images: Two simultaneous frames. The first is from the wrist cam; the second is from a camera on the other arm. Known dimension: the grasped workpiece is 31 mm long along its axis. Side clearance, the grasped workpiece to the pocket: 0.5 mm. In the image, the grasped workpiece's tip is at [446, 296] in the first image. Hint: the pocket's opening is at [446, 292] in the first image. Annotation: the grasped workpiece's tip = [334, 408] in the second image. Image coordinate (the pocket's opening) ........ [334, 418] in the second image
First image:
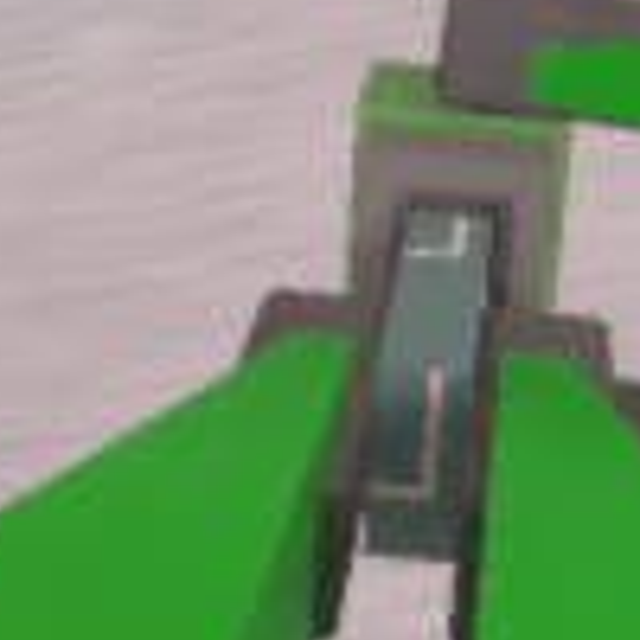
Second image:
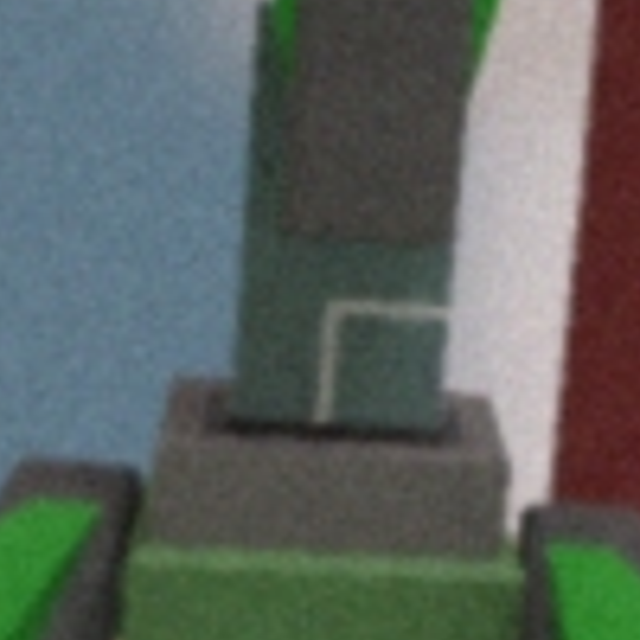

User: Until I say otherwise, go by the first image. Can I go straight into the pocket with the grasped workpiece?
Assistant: Yes. It's lined up and straight, so guide it straight in.

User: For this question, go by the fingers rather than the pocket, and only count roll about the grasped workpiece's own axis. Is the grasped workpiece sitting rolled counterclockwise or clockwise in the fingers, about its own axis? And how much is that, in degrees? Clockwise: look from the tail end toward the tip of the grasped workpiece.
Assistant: 0°
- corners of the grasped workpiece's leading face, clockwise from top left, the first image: [412, 211], [492, 218], [478, 378], [400, 371]
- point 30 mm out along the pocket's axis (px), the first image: [418, 456]
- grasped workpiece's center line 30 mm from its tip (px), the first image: [418, 461]
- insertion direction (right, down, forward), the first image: [0.02, -0.26, 0.97]
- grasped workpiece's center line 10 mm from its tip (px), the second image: [344, 284]
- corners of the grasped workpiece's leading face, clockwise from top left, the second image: [234, 388], [432, 400], [439, 429], [230, 417]
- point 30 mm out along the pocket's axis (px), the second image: [363, 34]
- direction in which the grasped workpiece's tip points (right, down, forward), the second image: [-0.09, 0.98, 0.20]
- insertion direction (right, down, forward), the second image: [-0.09, 0.98, 0.20]
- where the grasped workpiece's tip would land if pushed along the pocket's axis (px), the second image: [334, 418]
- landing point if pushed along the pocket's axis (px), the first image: [446, 292]

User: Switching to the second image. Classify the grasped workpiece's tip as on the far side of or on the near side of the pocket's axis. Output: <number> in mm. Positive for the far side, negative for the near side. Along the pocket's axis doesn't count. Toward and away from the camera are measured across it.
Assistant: 0.0
